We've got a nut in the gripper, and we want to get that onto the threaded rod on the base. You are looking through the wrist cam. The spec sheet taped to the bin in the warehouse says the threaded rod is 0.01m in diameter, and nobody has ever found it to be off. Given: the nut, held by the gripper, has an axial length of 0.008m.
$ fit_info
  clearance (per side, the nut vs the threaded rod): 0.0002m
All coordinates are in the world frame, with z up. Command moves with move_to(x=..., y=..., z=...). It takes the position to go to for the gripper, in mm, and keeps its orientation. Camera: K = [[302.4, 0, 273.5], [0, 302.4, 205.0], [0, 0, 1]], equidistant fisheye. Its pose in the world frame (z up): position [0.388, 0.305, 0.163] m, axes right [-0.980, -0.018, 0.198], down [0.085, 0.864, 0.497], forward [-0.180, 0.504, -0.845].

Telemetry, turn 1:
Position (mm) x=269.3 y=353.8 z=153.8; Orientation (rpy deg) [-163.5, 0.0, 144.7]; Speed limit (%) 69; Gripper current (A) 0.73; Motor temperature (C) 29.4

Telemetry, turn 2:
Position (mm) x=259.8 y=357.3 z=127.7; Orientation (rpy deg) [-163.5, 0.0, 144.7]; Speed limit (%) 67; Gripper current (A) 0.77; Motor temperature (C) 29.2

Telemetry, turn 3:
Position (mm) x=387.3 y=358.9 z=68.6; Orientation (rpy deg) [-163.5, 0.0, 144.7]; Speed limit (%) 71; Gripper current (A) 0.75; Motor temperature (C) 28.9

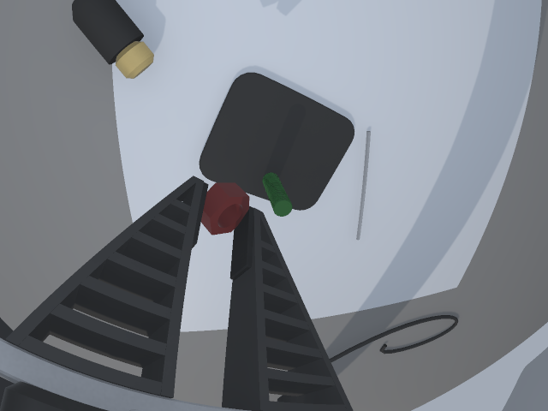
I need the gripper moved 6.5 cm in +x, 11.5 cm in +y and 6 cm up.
move_to(x=452.3, y=473.9, z=128.6)
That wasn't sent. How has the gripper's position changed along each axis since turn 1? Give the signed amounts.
x=118.0 y=5.1 z=-85.2
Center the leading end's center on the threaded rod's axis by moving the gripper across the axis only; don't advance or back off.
move_to(x=355.1, y=383.8, z=68.6)
